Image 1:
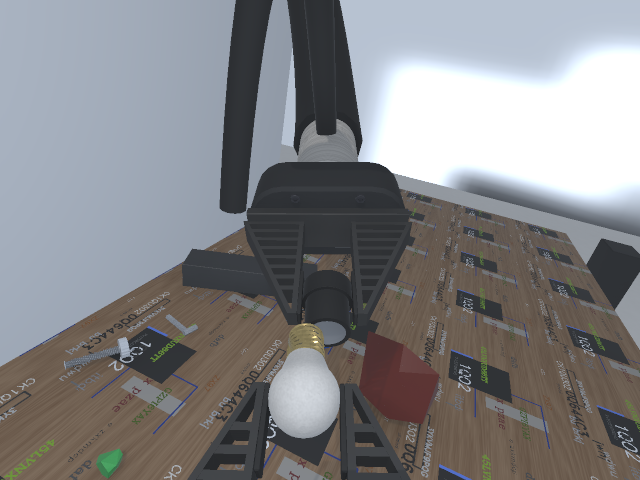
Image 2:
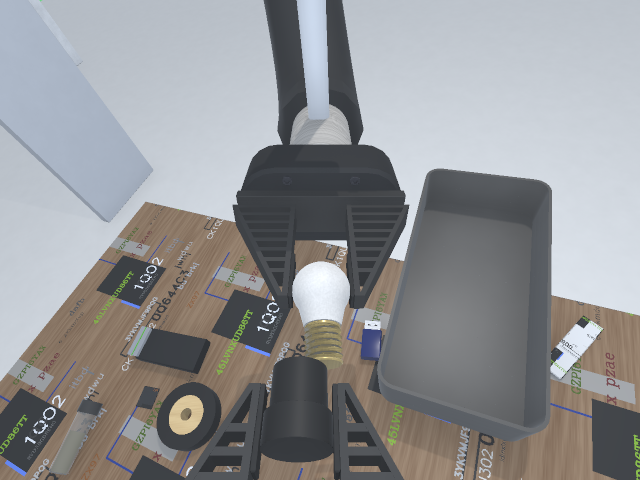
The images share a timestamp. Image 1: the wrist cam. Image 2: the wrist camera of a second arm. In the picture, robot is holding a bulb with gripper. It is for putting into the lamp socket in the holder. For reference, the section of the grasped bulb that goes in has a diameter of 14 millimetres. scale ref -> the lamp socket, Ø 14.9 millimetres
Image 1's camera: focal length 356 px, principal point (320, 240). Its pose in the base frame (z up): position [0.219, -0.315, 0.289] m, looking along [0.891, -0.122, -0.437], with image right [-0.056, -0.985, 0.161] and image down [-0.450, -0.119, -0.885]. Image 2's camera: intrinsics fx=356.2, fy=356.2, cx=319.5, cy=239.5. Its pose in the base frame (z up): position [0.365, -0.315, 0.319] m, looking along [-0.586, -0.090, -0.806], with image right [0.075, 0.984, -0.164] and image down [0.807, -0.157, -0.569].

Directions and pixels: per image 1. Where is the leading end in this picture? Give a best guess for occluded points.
(306, 336)
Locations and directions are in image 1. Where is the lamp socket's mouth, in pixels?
(327, 333)
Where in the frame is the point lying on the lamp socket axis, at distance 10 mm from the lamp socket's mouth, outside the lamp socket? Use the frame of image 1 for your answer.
(327, 355)
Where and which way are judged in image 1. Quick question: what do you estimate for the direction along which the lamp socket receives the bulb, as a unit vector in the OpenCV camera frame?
[0.02, -0.63, 0.78]
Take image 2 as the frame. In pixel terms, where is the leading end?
(324, 364)
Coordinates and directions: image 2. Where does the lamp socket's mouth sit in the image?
(300, 370)
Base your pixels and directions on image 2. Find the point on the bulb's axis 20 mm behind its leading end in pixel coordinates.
(321, 311)
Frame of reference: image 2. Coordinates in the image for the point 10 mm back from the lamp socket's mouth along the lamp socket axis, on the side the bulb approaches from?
(301, 344)
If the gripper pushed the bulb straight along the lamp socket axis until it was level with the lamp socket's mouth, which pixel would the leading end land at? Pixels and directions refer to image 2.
(324, 369)
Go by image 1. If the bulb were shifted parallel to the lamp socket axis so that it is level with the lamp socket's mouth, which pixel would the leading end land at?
(306, 332)
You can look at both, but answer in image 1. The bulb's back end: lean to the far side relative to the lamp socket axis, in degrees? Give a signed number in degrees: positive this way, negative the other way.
-13
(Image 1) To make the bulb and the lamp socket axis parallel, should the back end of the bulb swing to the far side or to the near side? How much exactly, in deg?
13 degrees to the far side
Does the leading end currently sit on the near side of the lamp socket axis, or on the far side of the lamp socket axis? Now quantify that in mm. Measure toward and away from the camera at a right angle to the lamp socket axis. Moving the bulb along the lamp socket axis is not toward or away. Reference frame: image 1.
0.1 mm to the near side
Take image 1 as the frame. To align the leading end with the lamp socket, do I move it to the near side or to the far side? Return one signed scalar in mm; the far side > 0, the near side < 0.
0.1
